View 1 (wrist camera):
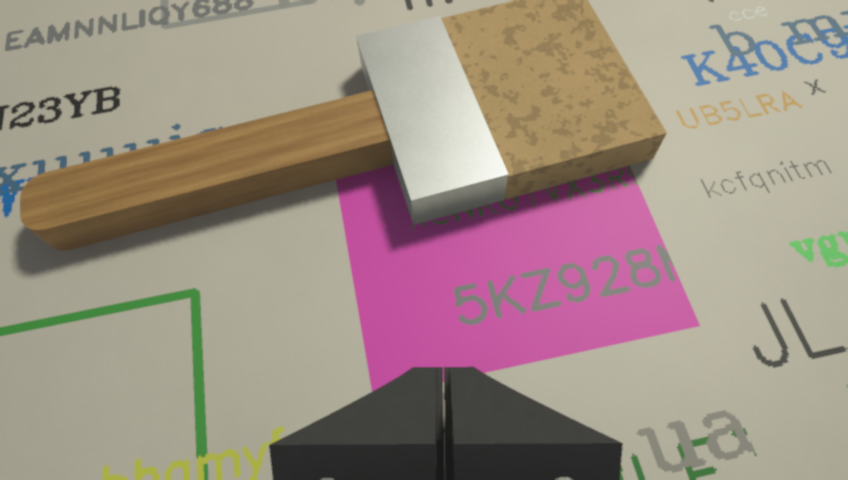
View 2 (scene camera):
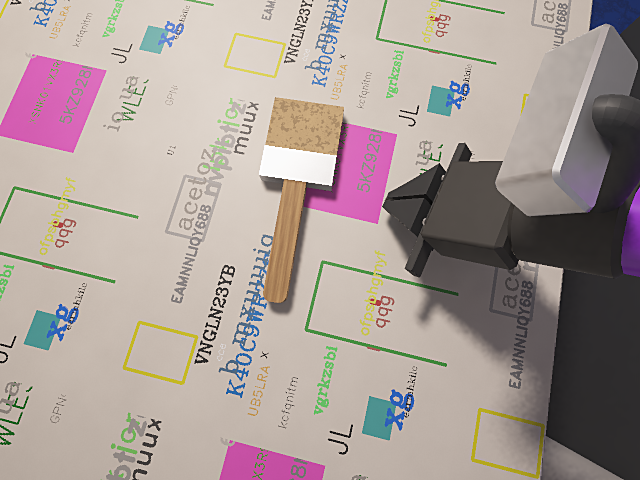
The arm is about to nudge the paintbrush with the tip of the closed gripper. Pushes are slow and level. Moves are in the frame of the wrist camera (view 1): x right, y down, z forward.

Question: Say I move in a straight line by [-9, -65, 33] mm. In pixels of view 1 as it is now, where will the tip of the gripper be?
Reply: [405, 129]

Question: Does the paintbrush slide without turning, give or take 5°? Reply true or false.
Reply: true

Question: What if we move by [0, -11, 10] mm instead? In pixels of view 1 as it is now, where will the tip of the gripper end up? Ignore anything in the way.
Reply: [442, 333]
